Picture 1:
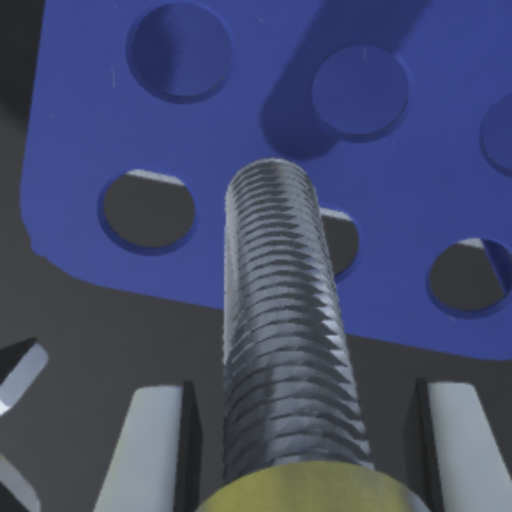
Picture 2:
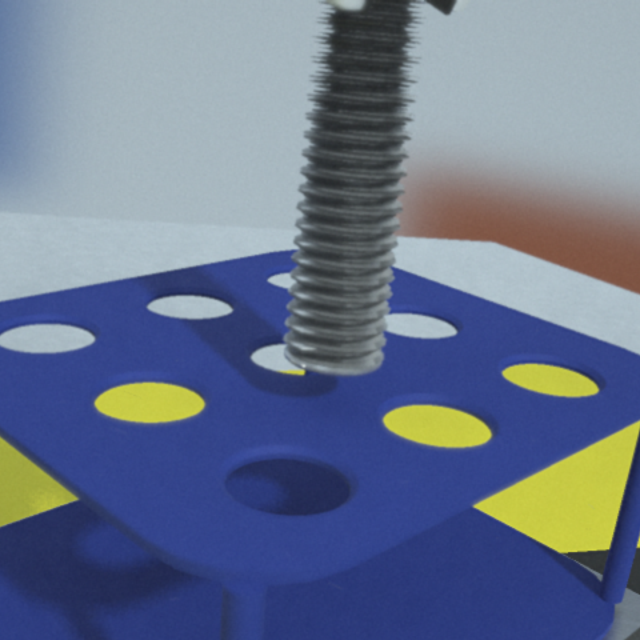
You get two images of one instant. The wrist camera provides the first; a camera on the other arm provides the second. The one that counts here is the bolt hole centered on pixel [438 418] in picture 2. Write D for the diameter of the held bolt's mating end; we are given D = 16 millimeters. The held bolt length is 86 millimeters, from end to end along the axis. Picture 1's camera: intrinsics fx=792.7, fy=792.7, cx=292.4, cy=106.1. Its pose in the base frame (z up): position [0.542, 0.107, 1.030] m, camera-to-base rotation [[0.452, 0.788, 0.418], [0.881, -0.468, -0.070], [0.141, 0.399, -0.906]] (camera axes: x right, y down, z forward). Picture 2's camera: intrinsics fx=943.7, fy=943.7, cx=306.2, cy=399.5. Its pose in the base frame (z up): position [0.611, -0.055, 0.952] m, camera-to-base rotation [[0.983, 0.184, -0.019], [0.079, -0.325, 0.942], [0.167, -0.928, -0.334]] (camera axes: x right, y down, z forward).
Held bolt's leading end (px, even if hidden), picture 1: [270, 195]
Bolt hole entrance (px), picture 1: [315, 246]
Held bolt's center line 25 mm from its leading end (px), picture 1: [278, 275]
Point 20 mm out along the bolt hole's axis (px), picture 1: [320, 309]
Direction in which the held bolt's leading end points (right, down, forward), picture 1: [-0.07, -0.36, 0.93]
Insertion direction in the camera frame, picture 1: [-0.02, -0.38, 0.93]
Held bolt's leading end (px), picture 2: [332, 359]
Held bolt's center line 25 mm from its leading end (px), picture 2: [350, 199]
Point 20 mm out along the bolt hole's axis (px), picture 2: [456, 299]
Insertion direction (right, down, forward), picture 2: [-0.08, 0.91, 0.42]
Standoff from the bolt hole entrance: 8.3 mm
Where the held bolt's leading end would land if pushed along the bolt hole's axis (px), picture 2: [327, 407]
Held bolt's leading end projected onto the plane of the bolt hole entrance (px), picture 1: [270, 174]
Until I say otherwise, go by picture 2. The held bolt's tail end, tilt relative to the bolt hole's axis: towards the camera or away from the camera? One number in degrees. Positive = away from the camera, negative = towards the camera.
3
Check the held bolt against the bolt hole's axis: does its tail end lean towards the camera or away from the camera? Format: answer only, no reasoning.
Away
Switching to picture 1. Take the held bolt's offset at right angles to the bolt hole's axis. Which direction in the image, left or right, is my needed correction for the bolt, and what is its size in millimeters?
Right, 7.8 mm
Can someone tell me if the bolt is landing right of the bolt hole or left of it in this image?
It's landing left of it.
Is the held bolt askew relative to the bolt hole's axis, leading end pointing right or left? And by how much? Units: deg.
3° left
